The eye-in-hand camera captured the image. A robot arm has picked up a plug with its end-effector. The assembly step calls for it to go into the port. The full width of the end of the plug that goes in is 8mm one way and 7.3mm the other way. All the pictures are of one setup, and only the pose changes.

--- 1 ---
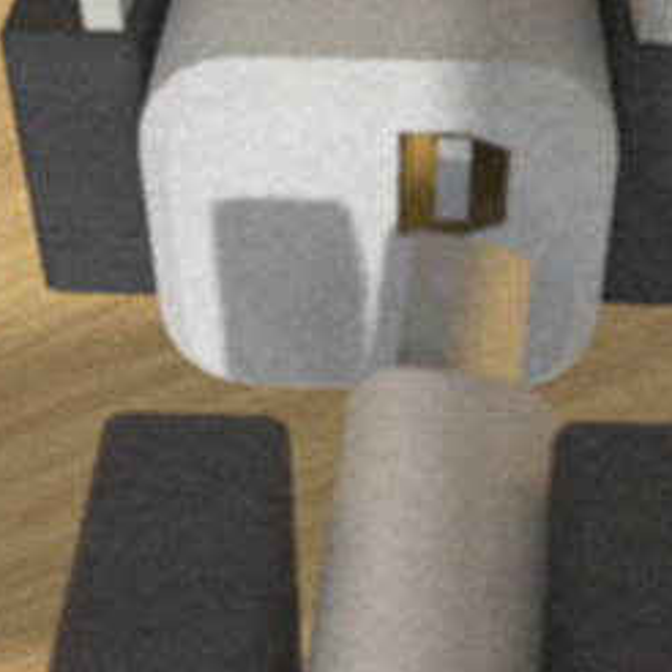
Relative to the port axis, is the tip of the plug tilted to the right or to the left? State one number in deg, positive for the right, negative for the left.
+6

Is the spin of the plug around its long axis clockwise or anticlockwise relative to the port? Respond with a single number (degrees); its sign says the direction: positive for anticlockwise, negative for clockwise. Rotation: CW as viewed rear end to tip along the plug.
-6
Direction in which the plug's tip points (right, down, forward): [0.10, -0.82, 0.56]

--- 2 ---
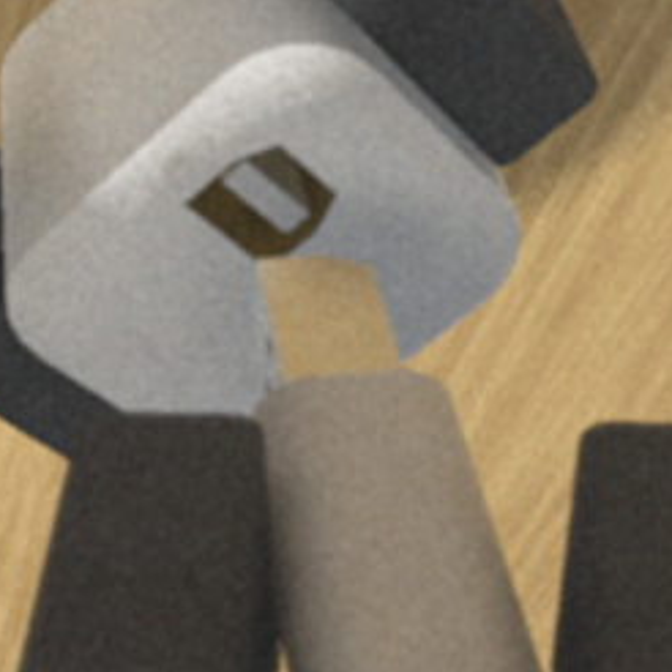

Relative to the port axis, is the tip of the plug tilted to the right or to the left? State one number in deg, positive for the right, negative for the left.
-1

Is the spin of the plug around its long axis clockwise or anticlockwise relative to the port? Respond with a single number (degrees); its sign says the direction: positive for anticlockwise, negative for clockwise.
-44
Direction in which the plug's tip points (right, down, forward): [-0.22, -0.76, 0.62]

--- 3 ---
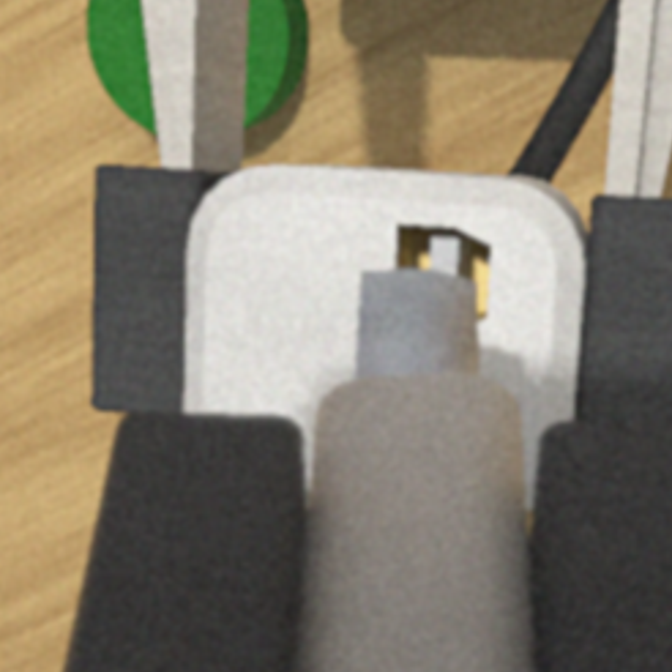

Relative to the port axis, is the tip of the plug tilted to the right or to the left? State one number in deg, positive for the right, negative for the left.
-5

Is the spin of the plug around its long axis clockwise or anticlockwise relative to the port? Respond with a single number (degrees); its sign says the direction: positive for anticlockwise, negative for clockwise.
+4
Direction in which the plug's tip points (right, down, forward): [0.01, -0.72, 0.69]

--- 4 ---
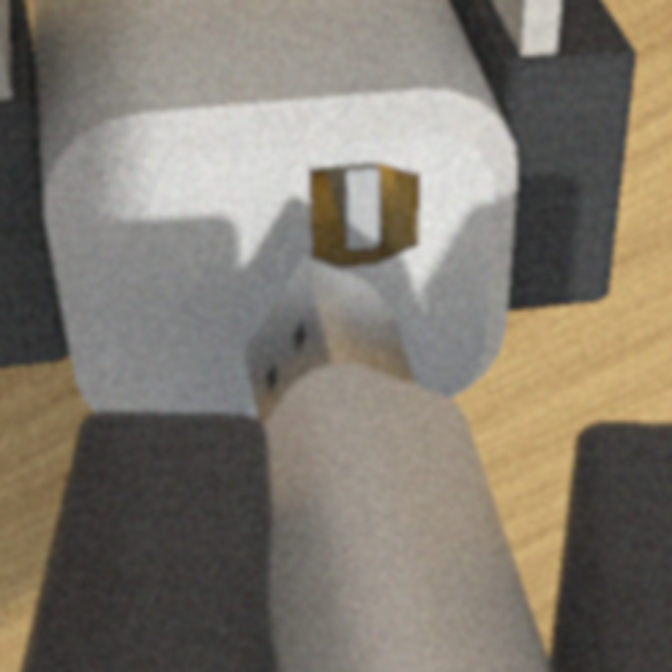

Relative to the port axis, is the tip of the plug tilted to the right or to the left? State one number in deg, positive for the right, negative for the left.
0

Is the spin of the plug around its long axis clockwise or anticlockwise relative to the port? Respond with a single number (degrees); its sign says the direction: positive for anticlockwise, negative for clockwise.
-32
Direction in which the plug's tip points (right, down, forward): [-0.20, -0.70, 0.68]
